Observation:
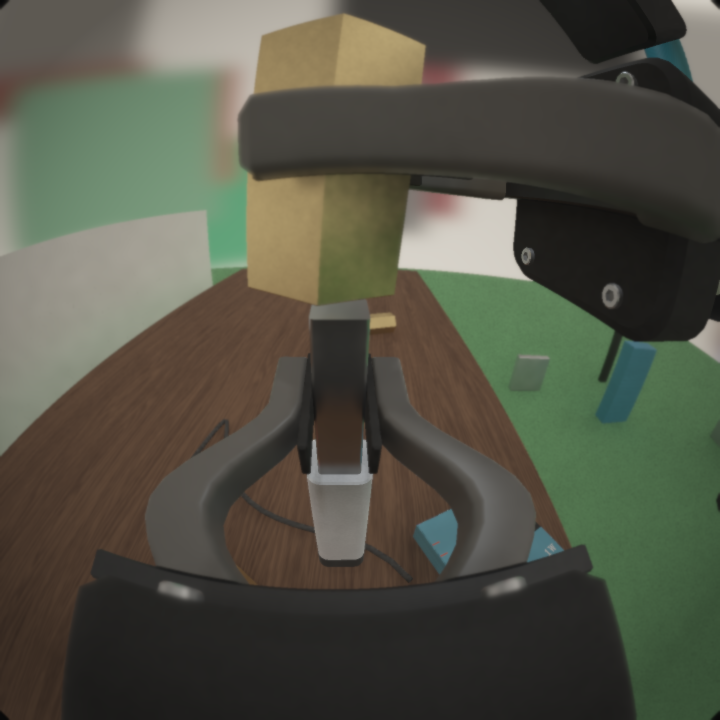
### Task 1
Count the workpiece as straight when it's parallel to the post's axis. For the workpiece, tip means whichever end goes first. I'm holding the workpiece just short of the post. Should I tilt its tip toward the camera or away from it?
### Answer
Toward the camera.
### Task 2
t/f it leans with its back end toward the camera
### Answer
true
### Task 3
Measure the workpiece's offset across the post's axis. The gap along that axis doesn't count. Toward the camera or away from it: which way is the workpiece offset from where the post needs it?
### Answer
Toward
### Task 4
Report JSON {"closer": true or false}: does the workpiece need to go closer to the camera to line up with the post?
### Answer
{"closer": false}
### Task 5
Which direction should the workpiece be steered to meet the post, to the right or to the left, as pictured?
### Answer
It should be steered to the right.
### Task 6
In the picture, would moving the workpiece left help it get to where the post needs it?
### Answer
No
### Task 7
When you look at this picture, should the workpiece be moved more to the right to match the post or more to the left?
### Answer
right
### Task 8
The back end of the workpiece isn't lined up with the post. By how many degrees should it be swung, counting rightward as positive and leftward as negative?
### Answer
-3°
